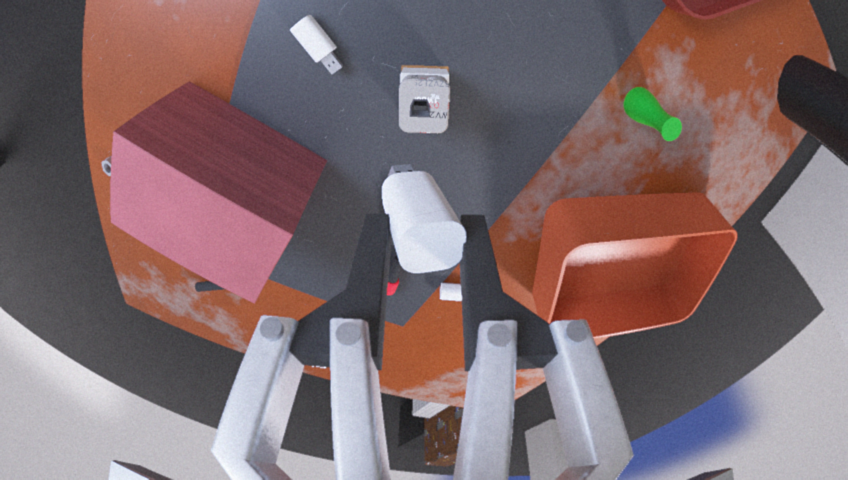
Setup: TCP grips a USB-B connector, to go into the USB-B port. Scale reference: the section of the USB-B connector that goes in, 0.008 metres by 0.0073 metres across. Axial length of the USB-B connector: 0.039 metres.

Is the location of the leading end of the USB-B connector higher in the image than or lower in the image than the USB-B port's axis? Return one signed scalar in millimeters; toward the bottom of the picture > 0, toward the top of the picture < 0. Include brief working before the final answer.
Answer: Tip at (401, 175), USB-B port at (420, 108)
Gap along the axis ≈ 77.5 mm
Pushed straight in, it lands at (410, 113)
Its miss has a component of 5.3 px toward the bottom of the picture
Scale that way ≈ 1.86 px/mm
Offset = 5.3 / 1.86 = 2.8 mm
Final answer: 2.8
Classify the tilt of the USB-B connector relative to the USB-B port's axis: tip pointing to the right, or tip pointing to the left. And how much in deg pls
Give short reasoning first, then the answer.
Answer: Tip at (401, 175)
30 mm back along its center line: (423, 225)
If it were straight, that would be at (393, 229)
The difference has a component of 29.6 px to the right
At about 4.26 px/mm, that's 29.6 / 4.26 = 6.9 mm
Its tail end leans asin(6.9 / 30) = 13° that way, so its tip points to the left
Final answer: Left, 13°
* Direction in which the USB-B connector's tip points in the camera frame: [-0.23, -0.55, 0.80]
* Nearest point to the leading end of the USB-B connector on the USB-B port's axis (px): (416, 166)
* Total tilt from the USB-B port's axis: 13°
